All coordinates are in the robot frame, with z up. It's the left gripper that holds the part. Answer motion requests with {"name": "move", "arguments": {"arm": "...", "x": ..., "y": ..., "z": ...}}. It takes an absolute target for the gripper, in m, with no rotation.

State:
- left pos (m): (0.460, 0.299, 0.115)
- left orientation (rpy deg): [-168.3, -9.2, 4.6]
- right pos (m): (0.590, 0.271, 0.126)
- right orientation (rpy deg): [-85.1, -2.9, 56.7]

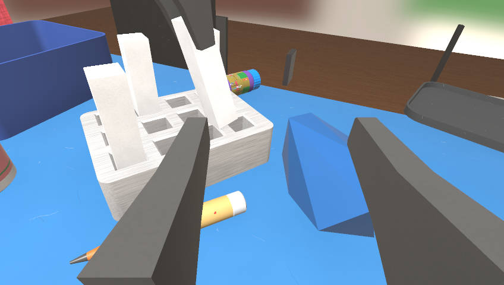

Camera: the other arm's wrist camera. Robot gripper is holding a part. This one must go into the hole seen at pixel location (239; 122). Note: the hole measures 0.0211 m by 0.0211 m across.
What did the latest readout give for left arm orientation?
[-168.3, -9.2, 4.6]
